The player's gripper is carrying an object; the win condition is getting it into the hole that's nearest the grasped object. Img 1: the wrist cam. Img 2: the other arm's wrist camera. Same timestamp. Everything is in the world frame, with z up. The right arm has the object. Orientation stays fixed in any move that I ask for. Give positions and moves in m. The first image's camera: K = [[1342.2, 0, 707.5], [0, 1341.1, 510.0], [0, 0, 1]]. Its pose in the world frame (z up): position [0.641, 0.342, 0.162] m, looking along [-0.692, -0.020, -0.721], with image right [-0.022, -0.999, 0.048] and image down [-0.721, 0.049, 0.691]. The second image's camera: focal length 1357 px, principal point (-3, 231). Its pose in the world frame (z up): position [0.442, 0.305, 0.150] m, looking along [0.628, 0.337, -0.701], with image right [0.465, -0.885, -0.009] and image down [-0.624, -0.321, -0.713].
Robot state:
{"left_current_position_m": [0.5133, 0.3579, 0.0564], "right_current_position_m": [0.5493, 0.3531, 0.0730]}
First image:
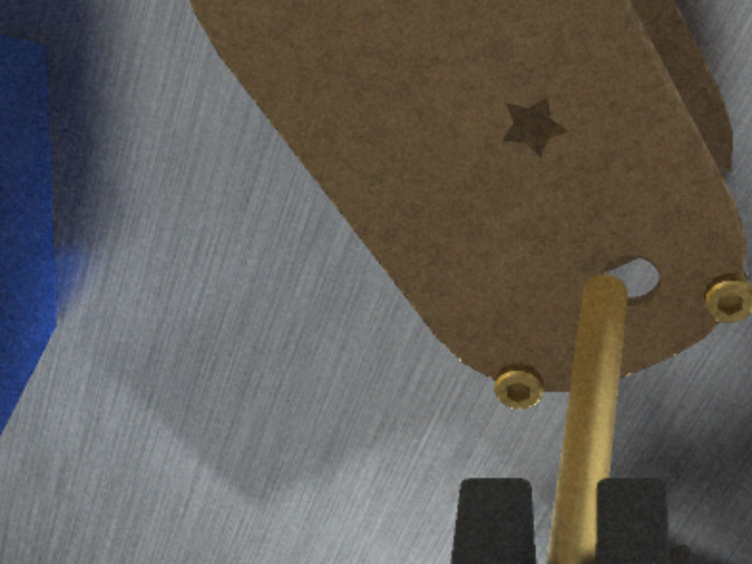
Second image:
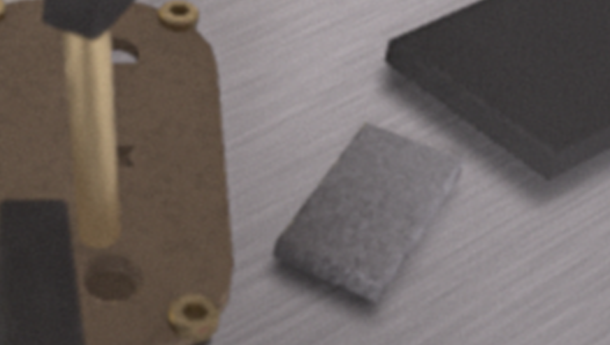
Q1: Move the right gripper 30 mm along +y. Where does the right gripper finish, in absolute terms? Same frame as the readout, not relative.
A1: [0.5493, 0.3831, 0.0730]
